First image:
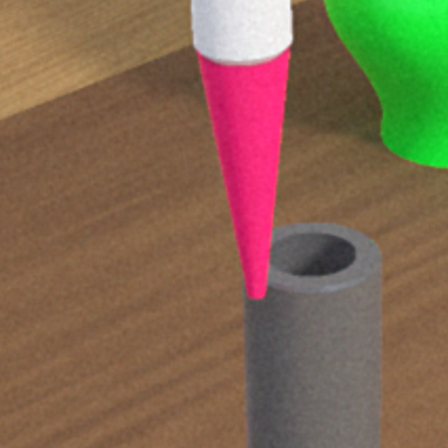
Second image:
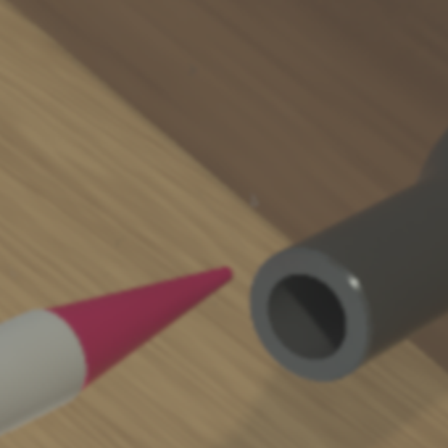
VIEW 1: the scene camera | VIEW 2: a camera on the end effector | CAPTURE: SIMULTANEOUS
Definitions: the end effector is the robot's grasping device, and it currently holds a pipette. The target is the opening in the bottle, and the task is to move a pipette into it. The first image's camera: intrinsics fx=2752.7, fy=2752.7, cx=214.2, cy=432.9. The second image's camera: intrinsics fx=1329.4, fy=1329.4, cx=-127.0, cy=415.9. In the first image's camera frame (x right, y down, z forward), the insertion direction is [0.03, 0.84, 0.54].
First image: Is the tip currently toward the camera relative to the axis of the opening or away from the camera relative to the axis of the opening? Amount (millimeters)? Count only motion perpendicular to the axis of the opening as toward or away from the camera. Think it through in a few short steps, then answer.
The first image: tip at (256, 294), opening at (311, 254)
The second image: tip at (226, 273), opening at (306, 317)
Let g be the gap along the axis, d the offset away from the first image's camera, and s the offset to the right in the first image
s ≈ -6.1 mm
In the first image it looks -4.2 mm out along the axis: 0.87 g + 0.49 d + 0.01 s = -4.2
In the second image it looks 5.0 mm out along the axis: 0.64 g - 0.72 d + 0.25 s = 5.0
Solving: g = 0.2 mm, d = -8.9 mm
=> Toward, 8.9 mm
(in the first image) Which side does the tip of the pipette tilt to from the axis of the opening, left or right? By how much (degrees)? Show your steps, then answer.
Tip at (256, 294)
30 mm back along its center line: (242, 38)
If it were straight, that would be at (250, 40)
The difference has a component of 7.6 px left
At about 9.76 px/mm, that's 7.6 / 9.76 = 0.8 mm
Its rear end leans asin(0.8 / 30) = 2° that way, so its tip points right
=> Right, 2°
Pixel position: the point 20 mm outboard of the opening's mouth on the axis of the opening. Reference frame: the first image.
(309, 90)
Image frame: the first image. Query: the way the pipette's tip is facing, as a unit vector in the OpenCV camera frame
[0.05, 0.85, 0.53]
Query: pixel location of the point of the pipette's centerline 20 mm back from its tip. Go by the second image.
(111, 327)
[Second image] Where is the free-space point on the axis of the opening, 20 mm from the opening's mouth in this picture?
(190, 381)
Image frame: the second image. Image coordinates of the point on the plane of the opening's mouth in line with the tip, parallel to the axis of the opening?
(227, 273)
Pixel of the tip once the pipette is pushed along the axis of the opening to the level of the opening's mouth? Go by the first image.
(256, 295)
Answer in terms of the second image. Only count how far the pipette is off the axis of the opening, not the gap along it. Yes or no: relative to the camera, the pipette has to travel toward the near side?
Yes
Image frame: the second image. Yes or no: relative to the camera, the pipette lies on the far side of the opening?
Yes
